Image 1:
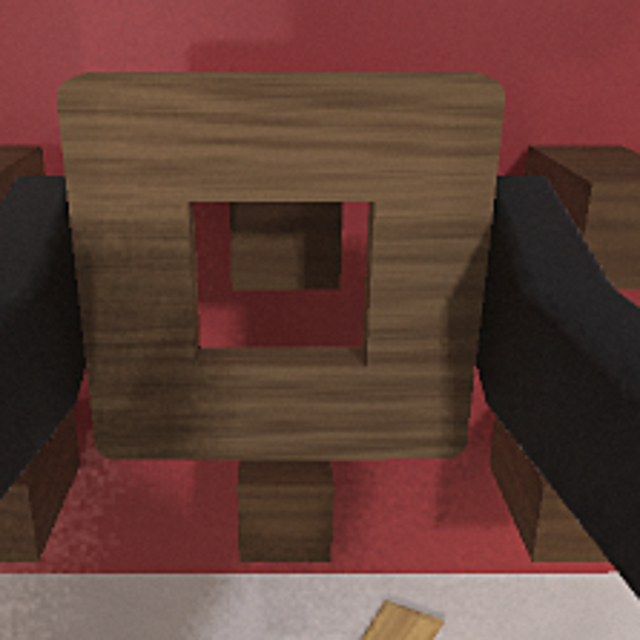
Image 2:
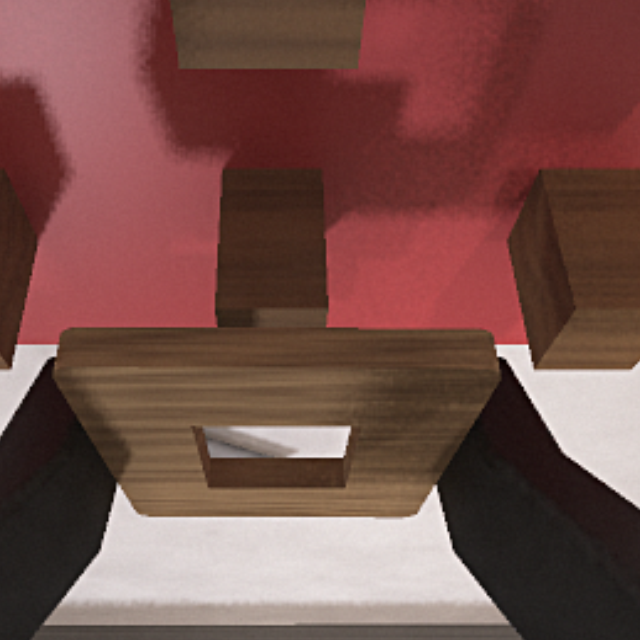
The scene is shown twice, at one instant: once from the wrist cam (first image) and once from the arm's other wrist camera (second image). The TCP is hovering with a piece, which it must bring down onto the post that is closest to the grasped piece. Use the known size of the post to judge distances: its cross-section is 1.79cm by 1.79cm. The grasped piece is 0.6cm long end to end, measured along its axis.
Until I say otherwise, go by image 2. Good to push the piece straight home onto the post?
Yes. It's lined up and straight, so guide it straight on.
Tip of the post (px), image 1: (286, 238)
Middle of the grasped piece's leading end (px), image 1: (281, 271)
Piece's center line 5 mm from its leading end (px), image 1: (281, 285)
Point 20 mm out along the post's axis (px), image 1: (287, 285)
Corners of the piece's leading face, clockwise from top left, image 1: (67, 72), (494, 71), (456, 435), (105, 436)
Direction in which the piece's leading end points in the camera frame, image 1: [0.00, -0.37, 0.93]
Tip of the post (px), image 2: (272, 342)
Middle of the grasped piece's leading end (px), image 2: (276, 427)
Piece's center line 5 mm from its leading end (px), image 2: (276, 455)
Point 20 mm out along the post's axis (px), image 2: (271, 448)
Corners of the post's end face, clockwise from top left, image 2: (214, 309), (328, 309), (321, 370), (223, 370)
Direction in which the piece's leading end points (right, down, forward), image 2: [0.00, -0.90, 0.43]
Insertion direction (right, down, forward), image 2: [0.00, -0.90, 0.43]
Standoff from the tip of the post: 0.016 m
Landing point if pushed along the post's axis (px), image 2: (276, 343)
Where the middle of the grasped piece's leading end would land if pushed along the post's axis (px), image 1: (281, 236)
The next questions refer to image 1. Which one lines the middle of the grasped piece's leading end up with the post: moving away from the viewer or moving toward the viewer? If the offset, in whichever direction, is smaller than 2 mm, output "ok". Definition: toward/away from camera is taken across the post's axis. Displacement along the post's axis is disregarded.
ok
